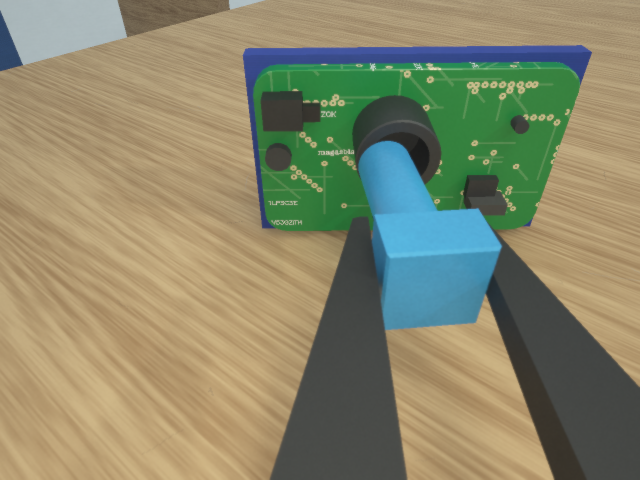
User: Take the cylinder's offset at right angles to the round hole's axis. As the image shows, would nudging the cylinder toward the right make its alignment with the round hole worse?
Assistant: No
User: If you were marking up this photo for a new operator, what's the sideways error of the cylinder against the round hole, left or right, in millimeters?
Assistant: Left, 4 mm
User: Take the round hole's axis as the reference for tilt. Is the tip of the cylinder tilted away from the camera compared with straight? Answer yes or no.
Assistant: no
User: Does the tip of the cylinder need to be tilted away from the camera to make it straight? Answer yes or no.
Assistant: yes
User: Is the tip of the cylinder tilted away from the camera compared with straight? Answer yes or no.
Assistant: no
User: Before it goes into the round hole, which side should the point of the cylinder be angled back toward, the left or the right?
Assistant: It should be angled back toward the right.
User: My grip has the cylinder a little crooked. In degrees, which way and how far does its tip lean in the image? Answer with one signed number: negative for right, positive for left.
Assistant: 5°
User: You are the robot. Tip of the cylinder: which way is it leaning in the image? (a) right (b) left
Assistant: b
